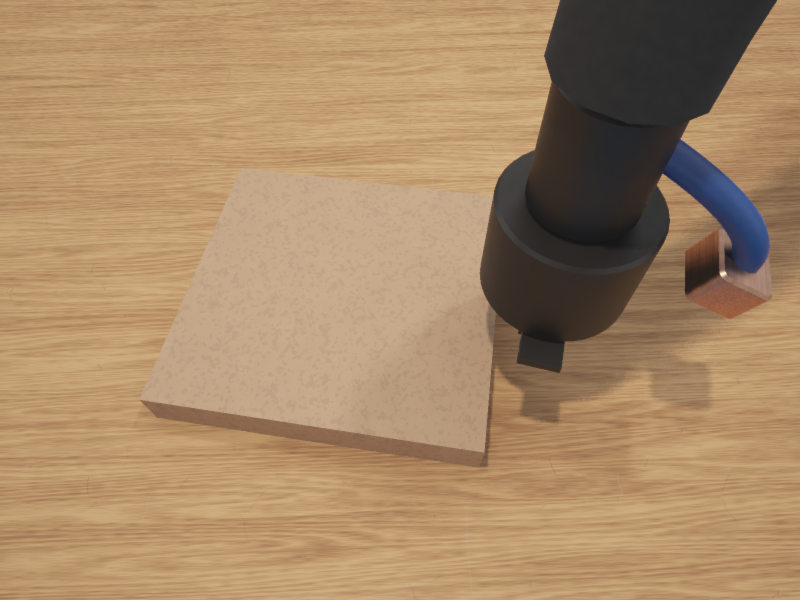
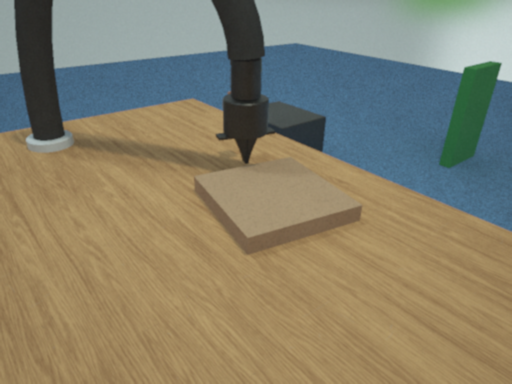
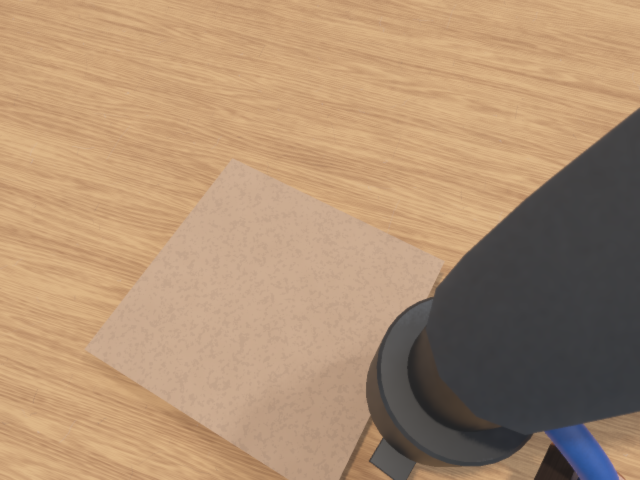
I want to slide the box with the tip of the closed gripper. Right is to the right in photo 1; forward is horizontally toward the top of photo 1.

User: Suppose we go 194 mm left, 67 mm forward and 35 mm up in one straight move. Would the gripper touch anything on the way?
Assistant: Yes
